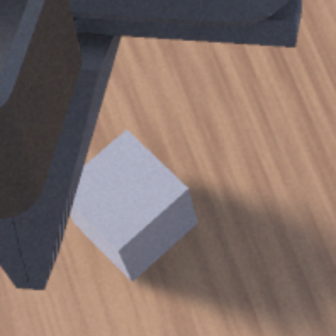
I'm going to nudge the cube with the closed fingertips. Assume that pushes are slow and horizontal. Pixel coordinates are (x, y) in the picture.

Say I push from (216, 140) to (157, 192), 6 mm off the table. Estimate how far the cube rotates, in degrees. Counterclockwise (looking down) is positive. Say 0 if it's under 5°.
0
